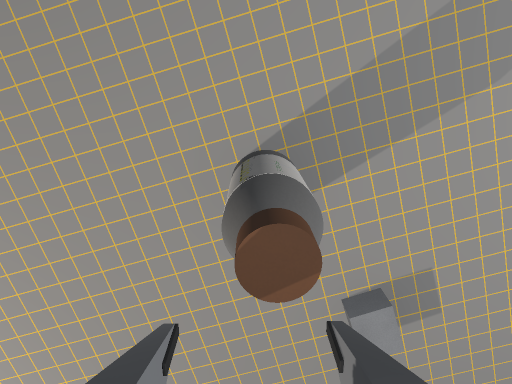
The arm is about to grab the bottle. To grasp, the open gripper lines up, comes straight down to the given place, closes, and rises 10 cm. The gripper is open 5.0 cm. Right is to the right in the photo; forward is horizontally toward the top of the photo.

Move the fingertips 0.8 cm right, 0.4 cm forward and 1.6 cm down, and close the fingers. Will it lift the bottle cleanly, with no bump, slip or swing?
No.

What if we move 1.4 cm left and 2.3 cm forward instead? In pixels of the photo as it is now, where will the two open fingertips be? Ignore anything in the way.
(129, 269) and (286, 267)

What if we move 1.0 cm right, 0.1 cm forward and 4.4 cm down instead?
(219, 262) and (327, 261)

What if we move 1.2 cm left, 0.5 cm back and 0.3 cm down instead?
(148, 334) and (290, 332)

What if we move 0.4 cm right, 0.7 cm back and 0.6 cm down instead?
(193, 332) and (331, 330)
